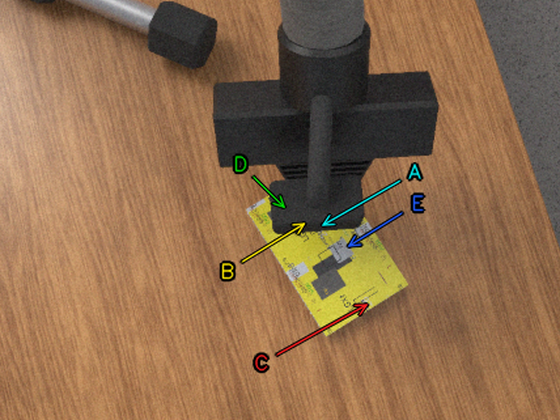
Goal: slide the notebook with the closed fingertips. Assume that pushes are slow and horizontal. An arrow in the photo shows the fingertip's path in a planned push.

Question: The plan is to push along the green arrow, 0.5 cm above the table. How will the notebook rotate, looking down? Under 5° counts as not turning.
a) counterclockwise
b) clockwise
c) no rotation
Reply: c
